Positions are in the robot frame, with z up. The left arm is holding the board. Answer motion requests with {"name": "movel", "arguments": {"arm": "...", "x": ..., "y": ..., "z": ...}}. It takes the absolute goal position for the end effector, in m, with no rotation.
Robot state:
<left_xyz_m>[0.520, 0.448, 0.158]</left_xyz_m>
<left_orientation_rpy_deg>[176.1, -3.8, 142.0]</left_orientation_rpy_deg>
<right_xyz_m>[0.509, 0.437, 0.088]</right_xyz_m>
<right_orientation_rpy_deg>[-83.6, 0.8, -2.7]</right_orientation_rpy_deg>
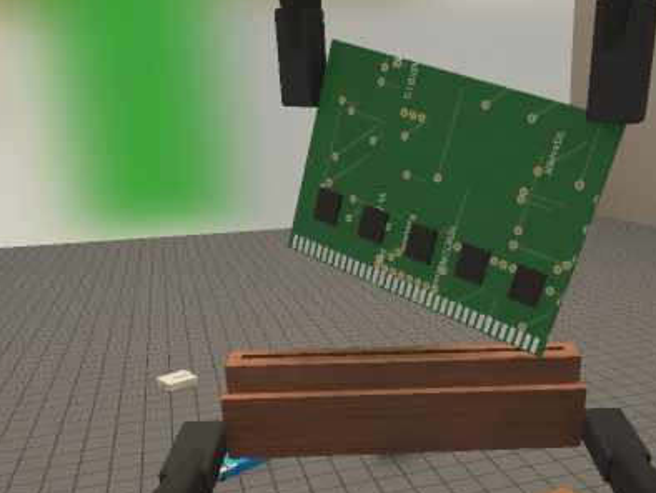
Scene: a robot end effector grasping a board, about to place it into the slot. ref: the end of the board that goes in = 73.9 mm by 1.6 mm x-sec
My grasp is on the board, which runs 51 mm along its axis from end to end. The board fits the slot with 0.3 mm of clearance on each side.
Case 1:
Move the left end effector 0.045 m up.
{"name": "movel", "arguments": {"arm": "left", "x": 0.520, "y": 0.448, "z": 0.203}}
